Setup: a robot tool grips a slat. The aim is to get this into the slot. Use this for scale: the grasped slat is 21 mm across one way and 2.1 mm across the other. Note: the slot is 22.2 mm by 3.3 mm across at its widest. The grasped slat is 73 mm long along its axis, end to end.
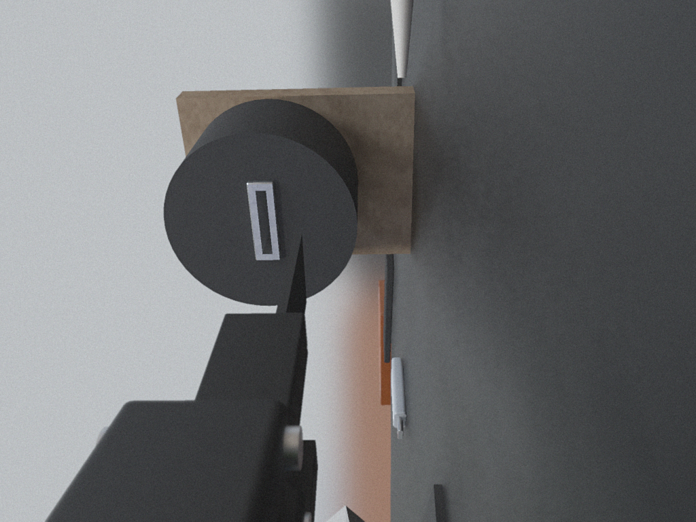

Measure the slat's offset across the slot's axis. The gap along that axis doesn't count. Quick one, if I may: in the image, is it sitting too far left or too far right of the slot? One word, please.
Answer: right

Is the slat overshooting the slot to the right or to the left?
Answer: right

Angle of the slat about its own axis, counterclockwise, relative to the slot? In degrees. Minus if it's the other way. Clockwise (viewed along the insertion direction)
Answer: 0

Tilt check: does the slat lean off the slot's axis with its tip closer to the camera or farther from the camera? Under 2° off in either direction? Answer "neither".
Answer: Farther

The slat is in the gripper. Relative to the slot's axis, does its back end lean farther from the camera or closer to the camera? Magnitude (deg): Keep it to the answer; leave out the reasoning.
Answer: 3° closer

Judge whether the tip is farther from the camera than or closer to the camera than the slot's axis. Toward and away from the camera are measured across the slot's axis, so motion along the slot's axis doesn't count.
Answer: Closer

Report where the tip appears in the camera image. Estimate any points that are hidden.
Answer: x=300, y=268

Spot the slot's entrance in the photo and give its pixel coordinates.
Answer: x=264, y=223

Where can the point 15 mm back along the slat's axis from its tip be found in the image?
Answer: x=295, y=297

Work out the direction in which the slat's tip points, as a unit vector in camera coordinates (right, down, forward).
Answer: [0.02, -0.46, 0.89]

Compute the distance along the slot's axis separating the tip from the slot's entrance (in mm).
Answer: 29.2

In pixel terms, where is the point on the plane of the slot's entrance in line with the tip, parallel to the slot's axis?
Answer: x=308, y=219
